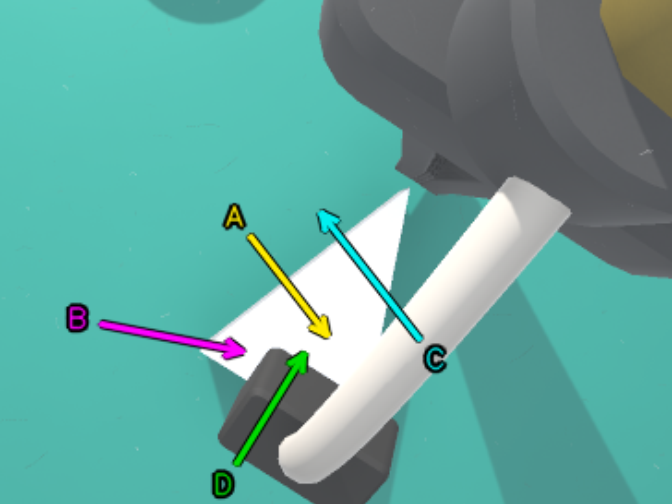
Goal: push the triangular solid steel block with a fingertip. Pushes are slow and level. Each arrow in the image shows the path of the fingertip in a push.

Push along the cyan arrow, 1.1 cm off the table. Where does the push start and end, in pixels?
From (419, 338) to (321, 213)

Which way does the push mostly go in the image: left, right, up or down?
up

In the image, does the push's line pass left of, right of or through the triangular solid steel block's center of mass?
Right of it

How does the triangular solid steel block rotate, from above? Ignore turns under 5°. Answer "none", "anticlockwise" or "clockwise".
anticlockwise
